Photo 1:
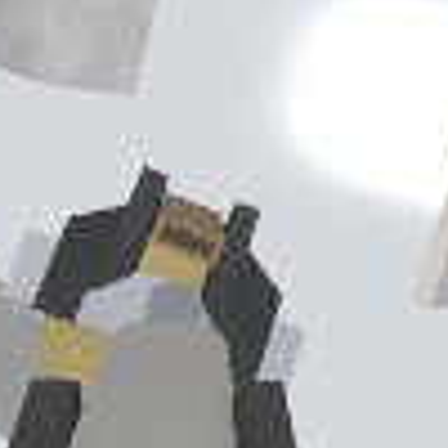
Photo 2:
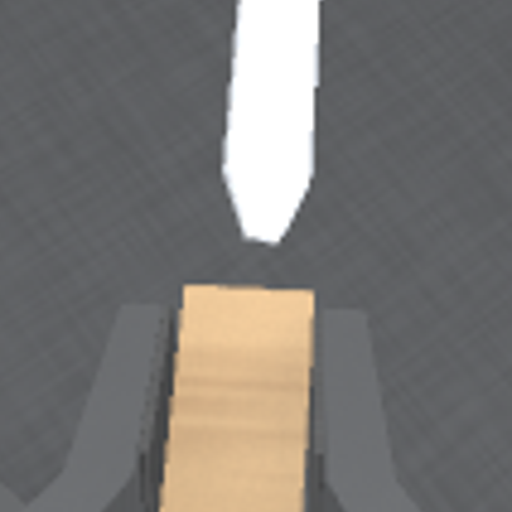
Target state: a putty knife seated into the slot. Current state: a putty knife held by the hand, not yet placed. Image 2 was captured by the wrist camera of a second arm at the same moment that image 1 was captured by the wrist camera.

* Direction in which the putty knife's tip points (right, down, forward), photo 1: [-0.02, -0.25, 0.97]
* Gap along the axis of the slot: 3.8 mm
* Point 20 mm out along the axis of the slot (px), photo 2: (263, 150)
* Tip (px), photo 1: (178, 283)
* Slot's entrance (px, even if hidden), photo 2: (251, 297)
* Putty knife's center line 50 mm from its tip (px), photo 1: (169, 344)
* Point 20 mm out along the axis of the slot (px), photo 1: (185, 258)
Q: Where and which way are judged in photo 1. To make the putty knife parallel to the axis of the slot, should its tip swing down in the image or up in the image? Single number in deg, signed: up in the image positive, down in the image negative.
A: 0.2
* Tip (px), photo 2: (262, 239)
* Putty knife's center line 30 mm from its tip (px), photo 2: (278, 19)
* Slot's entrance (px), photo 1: (187, 241)
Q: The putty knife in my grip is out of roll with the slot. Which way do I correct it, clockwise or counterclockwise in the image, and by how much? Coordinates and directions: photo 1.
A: Clockwise, by 21.1°.
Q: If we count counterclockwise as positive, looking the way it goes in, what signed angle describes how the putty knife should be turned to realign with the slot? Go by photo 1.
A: -21.1°
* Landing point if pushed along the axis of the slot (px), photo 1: (178, 279)
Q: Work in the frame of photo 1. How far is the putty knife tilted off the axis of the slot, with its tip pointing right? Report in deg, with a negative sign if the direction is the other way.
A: 0.4
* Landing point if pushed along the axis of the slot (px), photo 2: (259, 270)
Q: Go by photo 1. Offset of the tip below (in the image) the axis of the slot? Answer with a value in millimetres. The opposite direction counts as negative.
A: 8.5
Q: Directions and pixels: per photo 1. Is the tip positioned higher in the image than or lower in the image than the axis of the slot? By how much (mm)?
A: Lower, 8.5 mm
